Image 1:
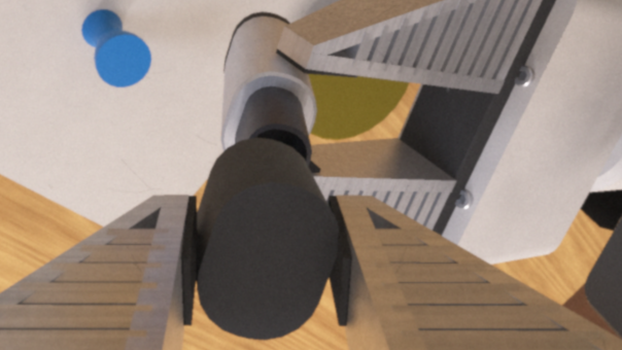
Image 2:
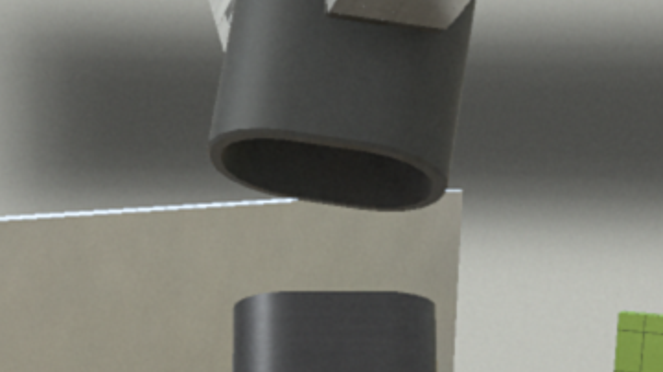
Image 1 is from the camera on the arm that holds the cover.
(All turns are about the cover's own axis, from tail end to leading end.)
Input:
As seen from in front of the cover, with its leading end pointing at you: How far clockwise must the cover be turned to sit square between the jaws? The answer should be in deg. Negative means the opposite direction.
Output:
17
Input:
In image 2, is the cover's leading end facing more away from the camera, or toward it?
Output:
toward
